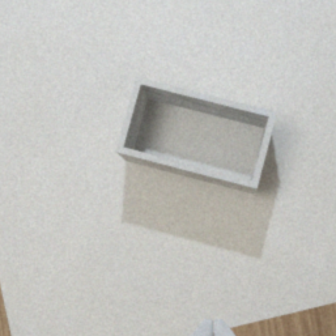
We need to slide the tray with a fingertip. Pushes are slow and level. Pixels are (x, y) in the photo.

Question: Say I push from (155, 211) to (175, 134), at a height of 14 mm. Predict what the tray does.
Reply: It slides, and turns clockwise by about 25° (seen from above).
